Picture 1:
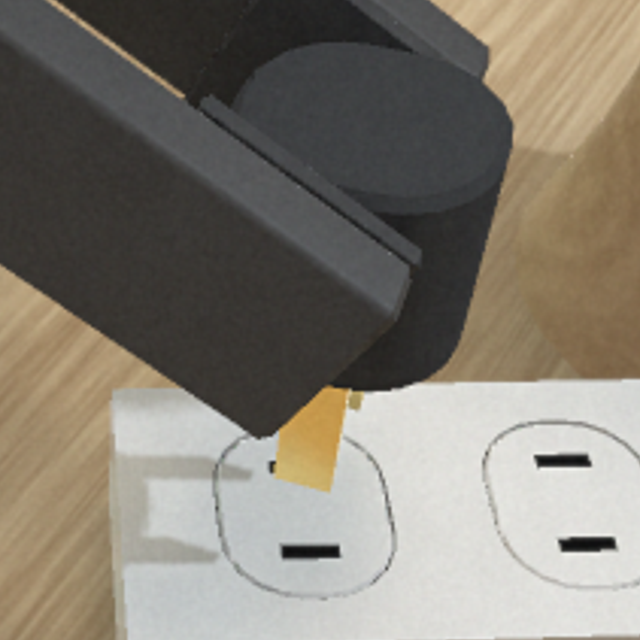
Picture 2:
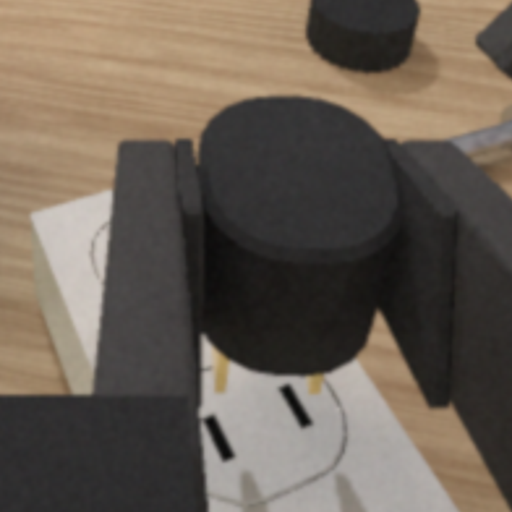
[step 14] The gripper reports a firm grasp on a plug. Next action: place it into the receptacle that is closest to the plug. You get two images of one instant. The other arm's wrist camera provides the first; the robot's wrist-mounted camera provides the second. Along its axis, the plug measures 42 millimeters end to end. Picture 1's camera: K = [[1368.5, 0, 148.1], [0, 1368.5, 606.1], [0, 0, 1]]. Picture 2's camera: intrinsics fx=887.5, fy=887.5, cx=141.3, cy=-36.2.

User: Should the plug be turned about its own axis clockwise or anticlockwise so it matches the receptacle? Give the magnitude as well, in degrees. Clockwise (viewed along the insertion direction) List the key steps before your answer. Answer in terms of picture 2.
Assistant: Across its bottom, its midline runs from [212, 372] to [315, 373]
Matched to the receptacle, that would run from [218, 391] to [308, 354]
So it's rolled about 23° clockwise
Answer: 23 degrees anticlockwise
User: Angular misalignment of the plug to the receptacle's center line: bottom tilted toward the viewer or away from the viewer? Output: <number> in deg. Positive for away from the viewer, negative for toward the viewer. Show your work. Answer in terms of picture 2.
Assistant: Bottom at [264, 372]
30 mm back along its center line: [287, 232]
If it were straight, that would be at [289, 225]
The difference has a component of 7.2 px toward the viewer
At about 6.49 px/mm, that's 7.2 / 6.49 = 1.1 mm
Its upper end leans asin(1.1 / 30) = 2° that way, so its bottom points away from the viewer
Answer: 2
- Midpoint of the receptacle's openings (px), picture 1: [303, 508]
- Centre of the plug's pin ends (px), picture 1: [318, 441]
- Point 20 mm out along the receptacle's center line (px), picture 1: [328, 391]
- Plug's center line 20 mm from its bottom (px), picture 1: [341, 304]
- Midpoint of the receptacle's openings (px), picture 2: [257, 421]
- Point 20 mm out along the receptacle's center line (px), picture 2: [271, 337]
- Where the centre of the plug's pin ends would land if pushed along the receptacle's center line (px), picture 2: [256, 420]
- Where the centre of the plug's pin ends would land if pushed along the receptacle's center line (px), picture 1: [304, 507]
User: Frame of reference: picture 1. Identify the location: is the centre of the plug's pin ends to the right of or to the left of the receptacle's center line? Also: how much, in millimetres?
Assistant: 0.1 mm right
